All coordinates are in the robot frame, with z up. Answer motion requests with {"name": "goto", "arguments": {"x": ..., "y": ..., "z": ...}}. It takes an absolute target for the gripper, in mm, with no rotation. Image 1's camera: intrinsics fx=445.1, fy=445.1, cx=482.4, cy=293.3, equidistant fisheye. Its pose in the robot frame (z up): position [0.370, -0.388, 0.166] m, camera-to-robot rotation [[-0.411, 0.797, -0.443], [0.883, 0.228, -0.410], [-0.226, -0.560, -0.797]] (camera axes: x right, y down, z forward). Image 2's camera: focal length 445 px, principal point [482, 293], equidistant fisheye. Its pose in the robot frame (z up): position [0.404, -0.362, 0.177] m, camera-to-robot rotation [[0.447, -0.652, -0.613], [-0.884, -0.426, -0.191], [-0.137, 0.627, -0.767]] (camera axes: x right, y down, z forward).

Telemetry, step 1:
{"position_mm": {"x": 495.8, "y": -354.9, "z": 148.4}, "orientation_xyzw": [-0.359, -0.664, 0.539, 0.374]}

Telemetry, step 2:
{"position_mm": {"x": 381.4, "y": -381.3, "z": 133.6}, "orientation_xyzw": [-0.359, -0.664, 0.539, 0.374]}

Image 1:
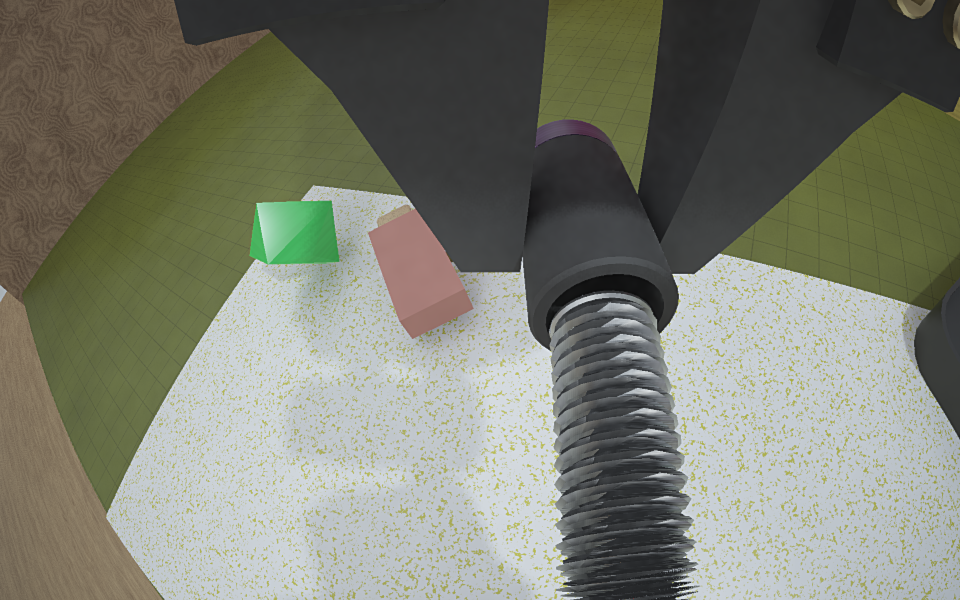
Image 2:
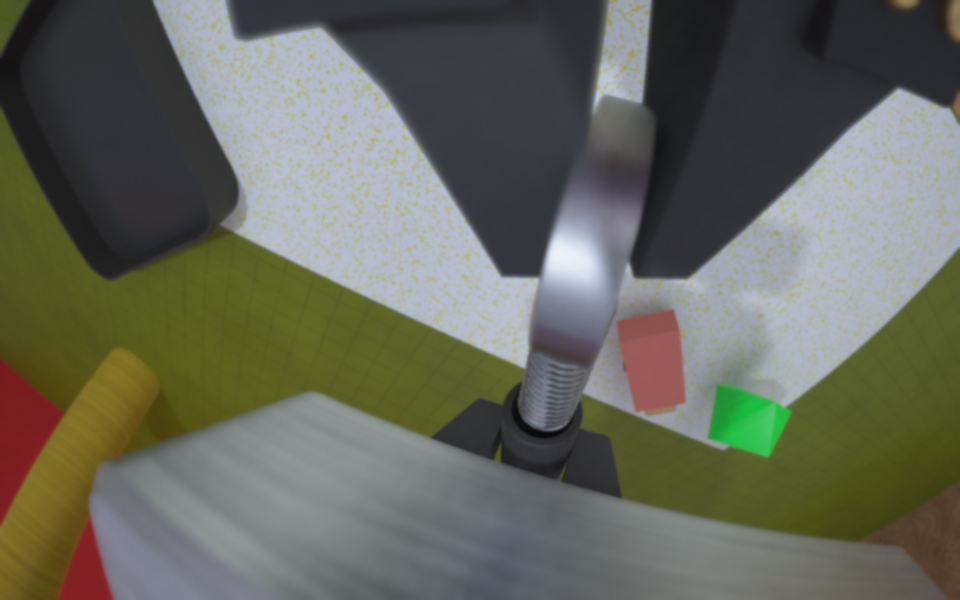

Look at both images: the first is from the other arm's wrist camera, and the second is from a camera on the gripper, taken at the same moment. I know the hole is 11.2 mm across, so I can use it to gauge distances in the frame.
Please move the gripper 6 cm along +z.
{"name": "goto", "arguments": {"x": 381.4, "y": -381.3, "z": 193.6}}

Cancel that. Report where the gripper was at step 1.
{"x": 495.8, "y": -354.9, "z": 148.4}

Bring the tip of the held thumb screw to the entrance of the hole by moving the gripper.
{"name": "goto", "arguments": {"x": 380.8, "y": -381.1, "z": 133.9}}
